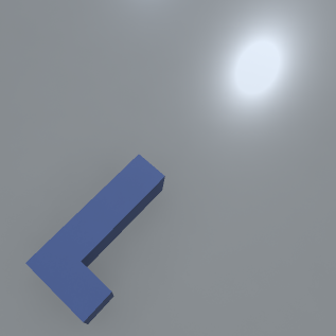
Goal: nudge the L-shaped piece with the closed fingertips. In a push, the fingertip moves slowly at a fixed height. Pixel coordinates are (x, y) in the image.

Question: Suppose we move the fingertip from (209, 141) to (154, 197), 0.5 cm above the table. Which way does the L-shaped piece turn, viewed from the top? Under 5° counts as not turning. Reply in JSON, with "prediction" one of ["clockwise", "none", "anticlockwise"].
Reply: {"prediction": "none"}
